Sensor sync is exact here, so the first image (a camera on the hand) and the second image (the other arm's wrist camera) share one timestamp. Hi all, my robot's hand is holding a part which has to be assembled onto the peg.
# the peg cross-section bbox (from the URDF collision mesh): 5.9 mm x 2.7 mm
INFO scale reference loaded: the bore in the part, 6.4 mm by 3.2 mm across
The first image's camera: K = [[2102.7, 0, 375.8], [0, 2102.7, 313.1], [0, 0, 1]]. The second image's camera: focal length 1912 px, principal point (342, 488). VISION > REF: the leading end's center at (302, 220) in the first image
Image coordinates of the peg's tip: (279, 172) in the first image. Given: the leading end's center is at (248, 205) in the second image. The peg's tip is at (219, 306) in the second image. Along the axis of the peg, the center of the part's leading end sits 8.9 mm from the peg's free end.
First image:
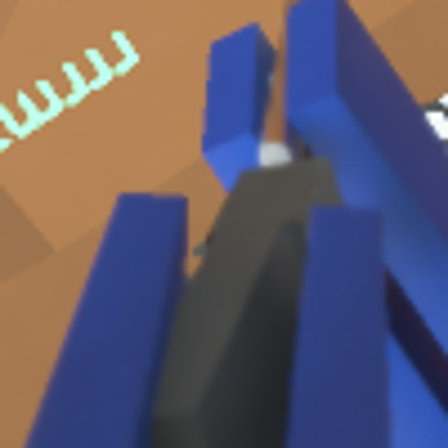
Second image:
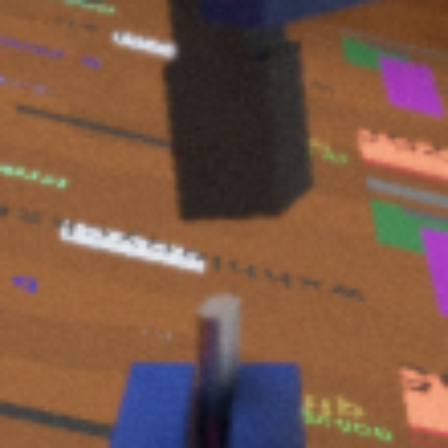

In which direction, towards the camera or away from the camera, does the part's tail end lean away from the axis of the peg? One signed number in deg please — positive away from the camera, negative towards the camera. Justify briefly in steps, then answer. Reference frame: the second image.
If it were straight, the part would be seen about 74° from end-on
It's seen about 79° from end-on
Its tail end leans 79 - 74 = 5° away from the camera, so its leading end points towards the camera
Answer: 5
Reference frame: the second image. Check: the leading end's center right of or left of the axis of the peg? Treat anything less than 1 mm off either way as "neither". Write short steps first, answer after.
Leading end at (248, 205), peg at (219, 306)
Gap along the axis ≈ 8.9 mm
Pushed straight on, it lands at (245, 312)
Its miss has a component of 26.5 px right
Scale that way ≈ 12.34 px/mm
Offset = 26.5 / 12.34 = 2.1 mm
Answer: Right
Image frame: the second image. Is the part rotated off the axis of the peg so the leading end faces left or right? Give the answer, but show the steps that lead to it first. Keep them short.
Leading end at (248, 205)
10 mm back along its center line: (235, 77)
If it were straight, that would be at (251, 78)
The difference has a component of 15.9 px left
At about 12.99 px/mm, that's 15.9 / 12.99 = 1.2 mm
Its tail end leans asin(1.2 / 10) = 7° that way, so its leading end points right
Answer: Right
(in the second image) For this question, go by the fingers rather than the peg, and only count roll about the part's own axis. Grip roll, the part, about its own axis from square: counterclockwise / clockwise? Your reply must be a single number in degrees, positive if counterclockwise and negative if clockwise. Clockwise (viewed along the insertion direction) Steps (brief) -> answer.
Across its leading end, its midline runs from (198, 207) to (298, 203)
Square in the fingers, that would run from (205, 203) to (292, 206)
So it's rolled about 19° counterclockwise
Answer: 19
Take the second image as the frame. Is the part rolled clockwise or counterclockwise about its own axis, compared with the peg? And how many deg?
Clockwise, 2°
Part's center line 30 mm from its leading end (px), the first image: (218, 410)
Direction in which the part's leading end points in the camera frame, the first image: [0.17, -0.50, 0.85]
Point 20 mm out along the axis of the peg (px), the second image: (223, 60)
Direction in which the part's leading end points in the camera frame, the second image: [0.08, 0.94, 0.33]
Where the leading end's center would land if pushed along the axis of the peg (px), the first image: (307, 172)
